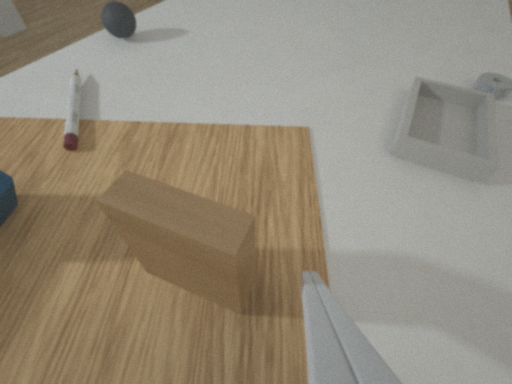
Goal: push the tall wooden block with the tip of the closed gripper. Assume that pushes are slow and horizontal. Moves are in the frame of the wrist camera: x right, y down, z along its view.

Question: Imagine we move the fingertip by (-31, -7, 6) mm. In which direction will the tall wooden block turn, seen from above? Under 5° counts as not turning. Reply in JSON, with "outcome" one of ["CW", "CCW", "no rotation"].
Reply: {"outcome": "no rotation"}

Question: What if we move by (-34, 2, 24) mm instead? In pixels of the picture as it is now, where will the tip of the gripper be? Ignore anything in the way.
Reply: (241, 271)

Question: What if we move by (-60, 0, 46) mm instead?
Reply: (203, 258)

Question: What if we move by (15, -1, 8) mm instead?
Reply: (334, 274)

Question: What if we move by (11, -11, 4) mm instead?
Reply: (328, 256)

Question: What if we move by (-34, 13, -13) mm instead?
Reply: (236, 320)

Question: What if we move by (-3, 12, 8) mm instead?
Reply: (299, 299)

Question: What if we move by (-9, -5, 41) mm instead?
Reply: (281, 252)

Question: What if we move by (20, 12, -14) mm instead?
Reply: (361, 319)
